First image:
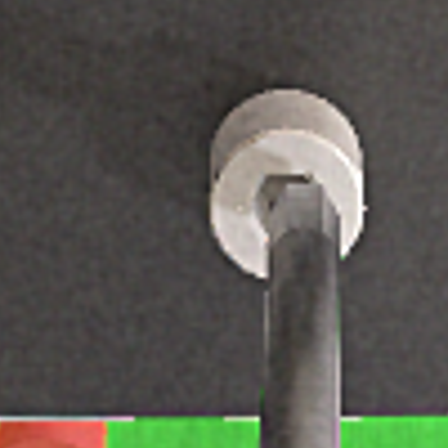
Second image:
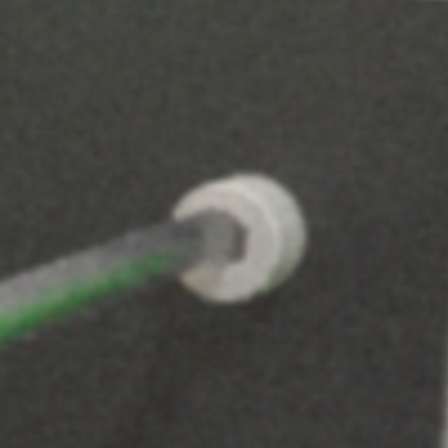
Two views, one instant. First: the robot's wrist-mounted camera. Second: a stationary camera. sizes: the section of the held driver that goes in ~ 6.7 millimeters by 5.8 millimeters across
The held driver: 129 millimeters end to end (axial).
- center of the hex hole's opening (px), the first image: (286, 209)
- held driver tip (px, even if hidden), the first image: (304, 212)
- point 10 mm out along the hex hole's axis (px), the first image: (286, 259)
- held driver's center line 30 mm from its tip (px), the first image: (301, 377)
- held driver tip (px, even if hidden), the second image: (213, 231)
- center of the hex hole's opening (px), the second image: (222, 243)
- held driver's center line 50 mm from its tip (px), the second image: (34, 303)
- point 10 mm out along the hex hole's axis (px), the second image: (191, 255)
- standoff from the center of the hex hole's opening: 2 mm
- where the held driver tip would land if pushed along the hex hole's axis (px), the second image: (219, 229)
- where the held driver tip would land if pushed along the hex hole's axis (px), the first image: (304, 203)
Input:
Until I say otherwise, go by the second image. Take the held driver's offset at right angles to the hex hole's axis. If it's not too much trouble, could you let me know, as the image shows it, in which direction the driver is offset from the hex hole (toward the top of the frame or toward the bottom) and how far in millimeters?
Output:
Toward the top of the frame, 2 mm
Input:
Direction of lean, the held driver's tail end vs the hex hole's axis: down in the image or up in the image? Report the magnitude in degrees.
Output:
down, 1°
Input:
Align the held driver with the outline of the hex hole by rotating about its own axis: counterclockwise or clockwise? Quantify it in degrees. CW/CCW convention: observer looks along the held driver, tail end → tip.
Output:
0°
